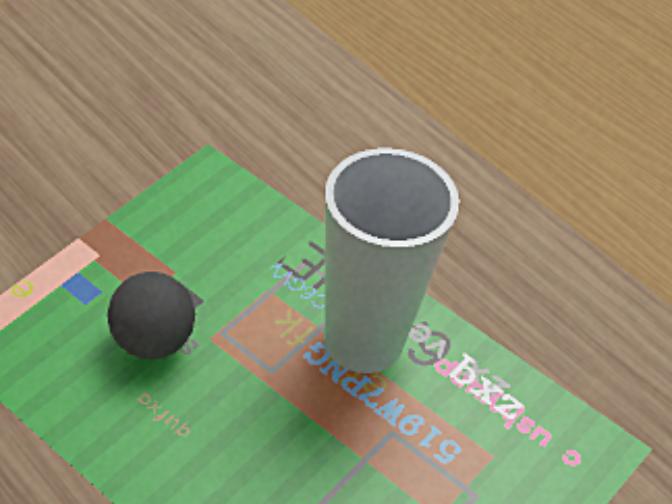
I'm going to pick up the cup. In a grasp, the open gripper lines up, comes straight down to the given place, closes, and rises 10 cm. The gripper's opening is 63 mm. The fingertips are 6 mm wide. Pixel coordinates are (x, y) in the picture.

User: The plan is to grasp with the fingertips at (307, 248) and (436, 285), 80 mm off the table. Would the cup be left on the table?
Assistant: No
